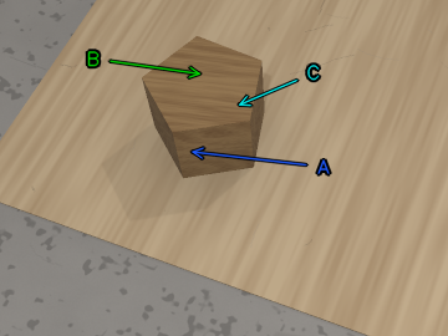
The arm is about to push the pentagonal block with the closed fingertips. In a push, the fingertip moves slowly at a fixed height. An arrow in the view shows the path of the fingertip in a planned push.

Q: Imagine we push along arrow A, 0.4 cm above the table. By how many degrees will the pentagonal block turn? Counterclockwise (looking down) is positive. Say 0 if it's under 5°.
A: -46
